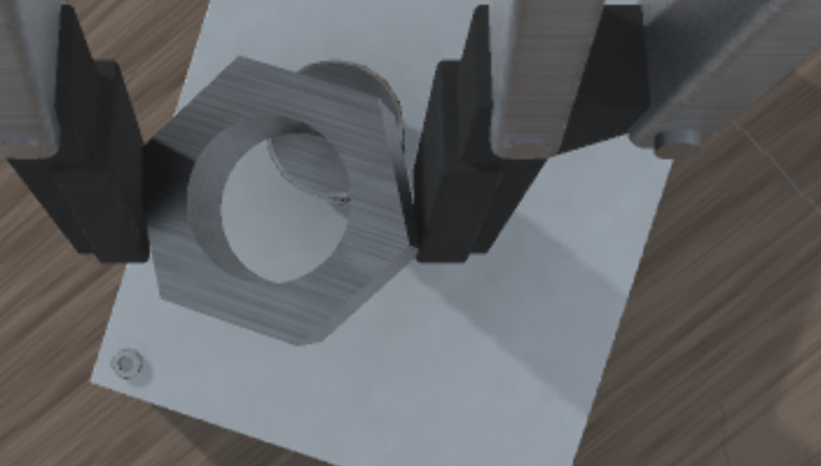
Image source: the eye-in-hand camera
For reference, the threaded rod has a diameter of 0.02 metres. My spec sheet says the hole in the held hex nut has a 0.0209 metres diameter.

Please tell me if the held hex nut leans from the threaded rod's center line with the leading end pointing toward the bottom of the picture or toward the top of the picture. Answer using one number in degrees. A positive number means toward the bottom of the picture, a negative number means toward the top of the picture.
3.1
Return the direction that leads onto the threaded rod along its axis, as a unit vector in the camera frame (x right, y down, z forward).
[0.08, -0.01, 1.00]
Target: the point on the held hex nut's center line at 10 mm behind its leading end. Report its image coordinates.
[279, 203]
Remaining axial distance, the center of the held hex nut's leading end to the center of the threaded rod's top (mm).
Hard to tell when looking along the axis: roughly 0 to 13 mm. A side view would settle it.
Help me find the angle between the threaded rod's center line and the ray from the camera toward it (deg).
5.4
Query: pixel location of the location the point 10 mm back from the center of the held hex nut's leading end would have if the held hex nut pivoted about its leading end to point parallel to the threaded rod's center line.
[288, 207]
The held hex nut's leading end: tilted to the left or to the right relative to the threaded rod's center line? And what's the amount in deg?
6.6 deg right
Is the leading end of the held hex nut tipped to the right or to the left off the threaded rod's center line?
Right
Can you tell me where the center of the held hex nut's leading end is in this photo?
[295, 209]
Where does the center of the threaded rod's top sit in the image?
[334, 128]
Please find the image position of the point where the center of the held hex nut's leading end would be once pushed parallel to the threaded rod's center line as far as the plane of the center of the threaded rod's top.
[297, 209]
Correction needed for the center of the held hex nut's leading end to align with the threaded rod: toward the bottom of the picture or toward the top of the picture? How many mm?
11.3 mm up
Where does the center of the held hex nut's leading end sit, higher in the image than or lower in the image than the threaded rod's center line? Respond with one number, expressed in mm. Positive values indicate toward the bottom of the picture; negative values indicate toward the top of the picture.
11.3
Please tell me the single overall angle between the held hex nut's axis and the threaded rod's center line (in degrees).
7.3
